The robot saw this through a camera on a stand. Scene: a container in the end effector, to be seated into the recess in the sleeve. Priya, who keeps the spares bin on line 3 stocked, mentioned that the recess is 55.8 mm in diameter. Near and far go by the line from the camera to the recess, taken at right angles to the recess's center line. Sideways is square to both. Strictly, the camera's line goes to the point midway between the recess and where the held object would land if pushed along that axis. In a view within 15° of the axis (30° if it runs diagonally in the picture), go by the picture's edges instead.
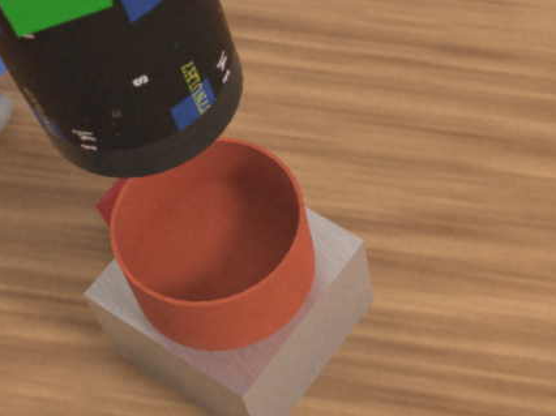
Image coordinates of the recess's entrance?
(207, 218)
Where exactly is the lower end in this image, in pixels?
(144, 96)
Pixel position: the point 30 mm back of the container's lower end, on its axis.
(108, 18)
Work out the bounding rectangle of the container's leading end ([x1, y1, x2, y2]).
[53, 23, 236, 174]
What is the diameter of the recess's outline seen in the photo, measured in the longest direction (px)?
187 px
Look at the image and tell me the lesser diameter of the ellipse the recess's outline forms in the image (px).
157 px
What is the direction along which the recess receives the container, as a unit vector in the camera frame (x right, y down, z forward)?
[0.04, 0.52, 0.85]
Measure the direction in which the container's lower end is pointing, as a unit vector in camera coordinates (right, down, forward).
[0.10, 0.52, 0.85]
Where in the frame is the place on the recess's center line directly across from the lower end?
(149, 55)
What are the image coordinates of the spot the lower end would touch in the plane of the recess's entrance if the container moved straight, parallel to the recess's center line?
(204, 254)
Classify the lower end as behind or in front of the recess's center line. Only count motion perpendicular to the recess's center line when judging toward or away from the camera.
in front
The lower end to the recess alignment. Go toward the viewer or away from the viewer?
away
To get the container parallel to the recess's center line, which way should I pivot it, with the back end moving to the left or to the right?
right
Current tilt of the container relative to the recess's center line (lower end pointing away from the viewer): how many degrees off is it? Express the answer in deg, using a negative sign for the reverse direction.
-1
